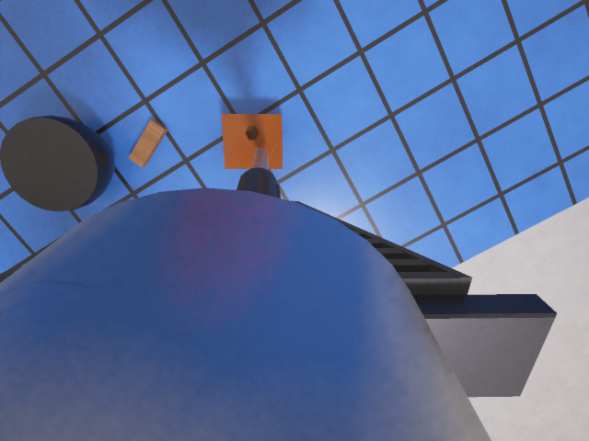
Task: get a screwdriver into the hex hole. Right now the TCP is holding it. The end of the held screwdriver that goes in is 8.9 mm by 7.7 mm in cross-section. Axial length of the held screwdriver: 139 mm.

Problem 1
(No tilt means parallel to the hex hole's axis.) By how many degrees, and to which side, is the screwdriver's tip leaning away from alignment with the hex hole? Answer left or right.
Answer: 2 degrees, left

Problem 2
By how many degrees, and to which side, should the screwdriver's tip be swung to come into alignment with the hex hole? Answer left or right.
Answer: 2 degrees, right

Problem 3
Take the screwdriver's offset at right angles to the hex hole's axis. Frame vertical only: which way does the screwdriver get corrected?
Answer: Toward the top

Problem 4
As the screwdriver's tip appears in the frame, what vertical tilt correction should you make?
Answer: Tip tilted down

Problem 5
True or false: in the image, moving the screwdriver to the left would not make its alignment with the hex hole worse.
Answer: True

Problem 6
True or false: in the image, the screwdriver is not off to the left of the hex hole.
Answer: True
